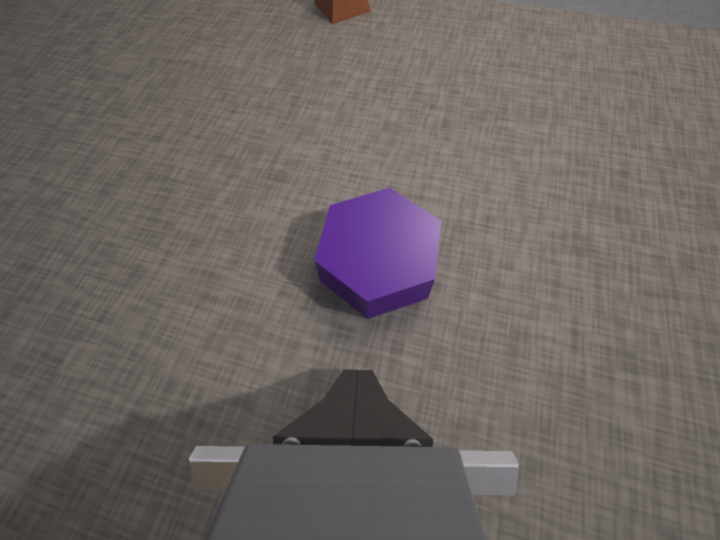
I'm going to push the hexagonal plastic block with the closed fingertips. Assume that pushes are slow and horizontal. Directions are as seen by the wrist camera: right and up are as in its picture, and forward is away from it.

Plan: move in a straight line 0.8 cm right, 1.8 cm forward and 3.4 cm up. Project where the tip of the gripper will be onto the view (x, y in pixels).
(376, 292)

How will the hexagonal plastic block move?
It slides along with almost no turn.
